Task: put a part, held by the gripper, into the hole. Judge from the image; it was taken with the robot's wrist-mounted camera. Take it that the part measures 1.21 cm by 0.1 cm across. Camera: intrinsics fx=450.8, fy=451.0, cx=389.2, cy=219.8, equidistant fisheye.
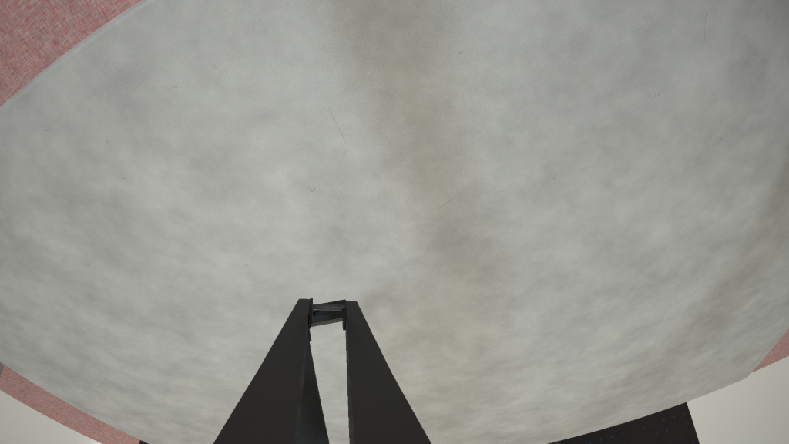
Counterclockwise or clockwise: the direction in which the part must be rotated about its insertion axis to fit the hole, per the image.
counterclockwise
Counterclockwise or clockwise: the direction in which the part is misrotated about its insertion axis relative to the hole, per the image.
clockwise
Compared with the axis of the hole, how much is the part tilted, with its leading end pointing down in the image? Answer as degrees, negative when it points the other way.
-4
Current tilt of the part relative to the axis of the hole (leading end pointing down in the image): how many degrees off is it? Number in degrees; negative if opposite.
-4
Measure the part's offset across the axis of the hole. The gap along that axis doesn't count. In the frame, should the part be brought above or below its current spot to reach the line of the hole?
Above
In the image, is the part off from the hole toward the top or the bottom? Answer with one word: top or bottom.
bottom
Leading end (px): [326, 309]
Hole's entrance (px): [326, 311]
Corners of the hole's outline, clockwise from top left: [312, 311], [338, 307], [339, 311], [313, 315]
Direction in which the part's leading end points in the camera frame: [-0.16, 0.23, 0.96]
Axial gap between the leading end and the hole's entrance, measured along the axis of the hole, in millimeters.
Unclear from nearly end-on: about 11 to 35 mm. A side view would help.
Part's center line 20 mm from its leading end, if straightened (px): [326, 303]
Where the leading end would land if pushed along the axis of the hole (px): [326, 315]
